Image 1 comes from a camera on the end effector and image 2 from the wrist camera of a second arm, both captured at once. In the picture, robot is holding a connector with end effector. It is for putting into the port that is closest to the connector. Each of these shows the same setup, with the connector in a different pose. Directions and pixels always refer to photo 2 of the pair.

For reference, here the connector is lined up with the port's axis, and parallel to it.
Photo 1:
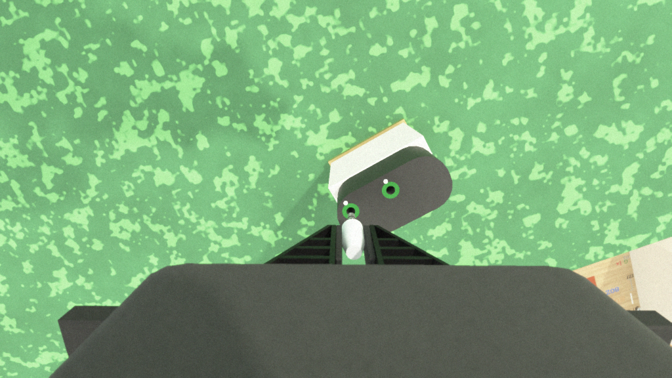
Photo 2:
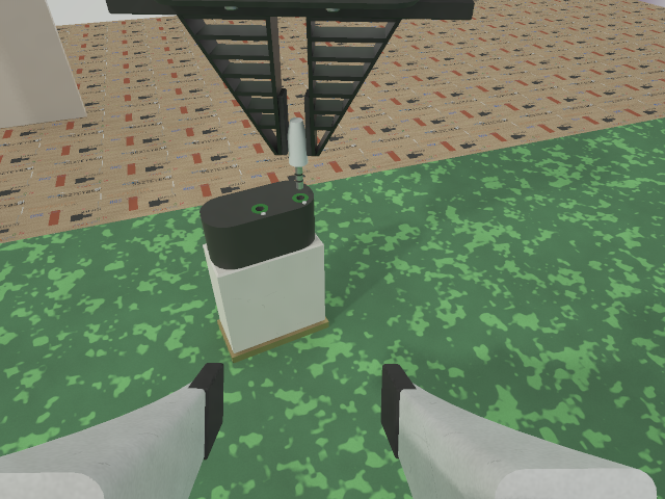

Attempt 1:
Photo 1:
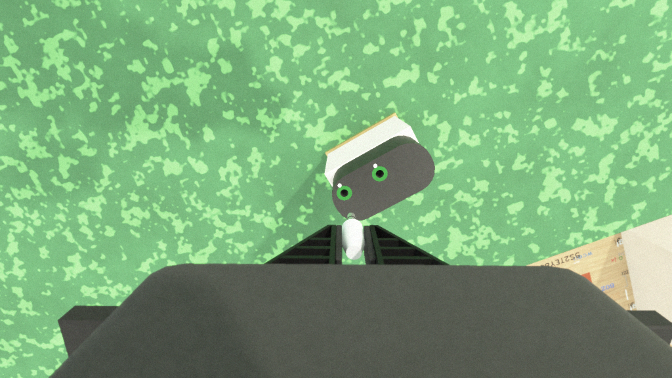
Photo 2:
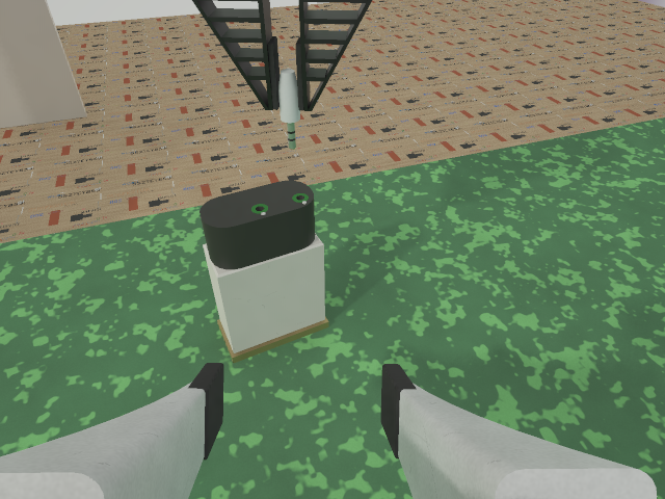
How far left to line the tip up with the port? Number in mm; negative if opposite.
-2.5
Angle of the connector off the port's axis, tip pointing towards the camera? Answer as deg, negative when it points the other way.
0
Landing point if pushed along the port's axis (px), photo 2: (295, 195)

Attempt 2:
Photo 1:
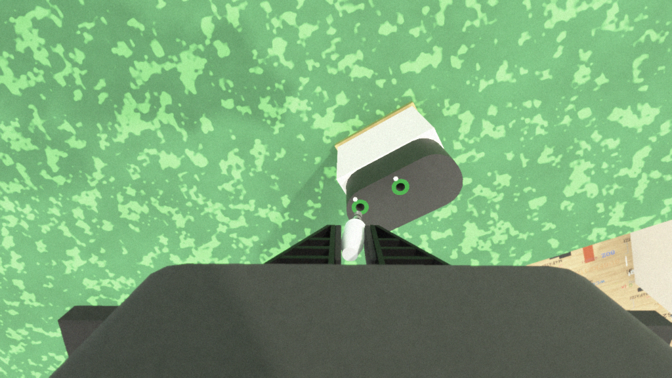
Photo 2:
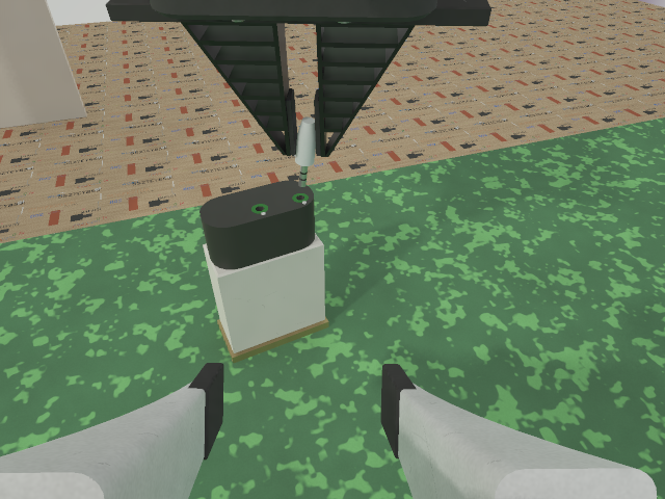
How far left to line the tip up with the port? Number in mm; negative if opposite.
1.1
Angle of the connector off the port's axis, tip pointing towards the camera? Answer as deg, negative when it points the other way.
-5
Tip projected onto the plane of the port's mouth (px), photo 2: (302, 198)

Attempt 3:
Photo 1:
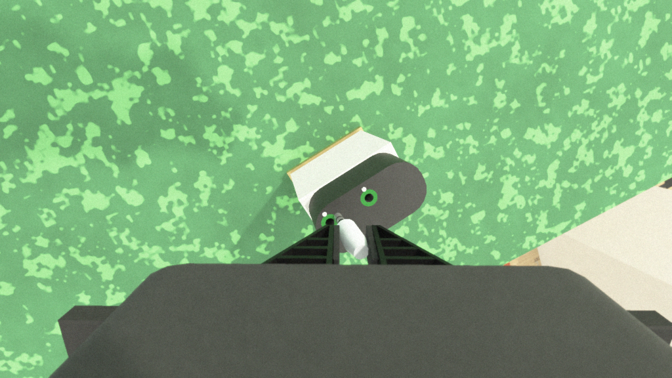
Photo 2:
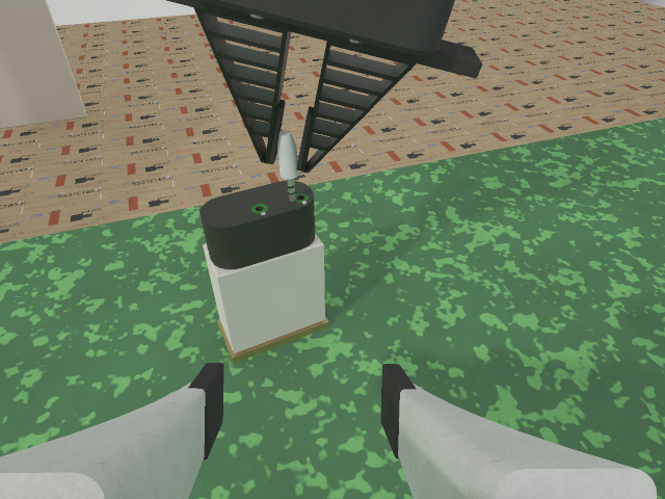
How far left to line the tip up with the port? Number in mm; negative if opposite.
-3.8
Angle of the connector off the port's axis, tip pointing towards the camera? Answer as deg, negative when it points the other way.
2
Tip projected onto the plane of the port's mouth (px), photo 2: (292, 201)
